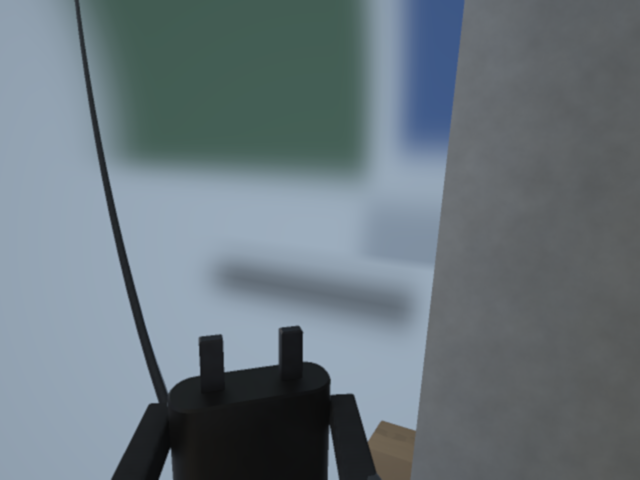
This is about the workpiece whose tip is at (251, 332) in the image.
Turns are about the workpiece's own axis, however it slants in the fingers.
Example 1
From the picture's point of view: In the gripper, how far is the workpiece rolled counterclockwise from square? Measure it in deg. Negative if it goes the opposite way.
+11.8
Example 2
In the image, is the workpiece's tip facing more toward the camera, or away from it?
Toward
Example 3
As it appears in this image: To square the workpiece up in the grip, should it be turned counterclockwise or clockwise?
Clockwise
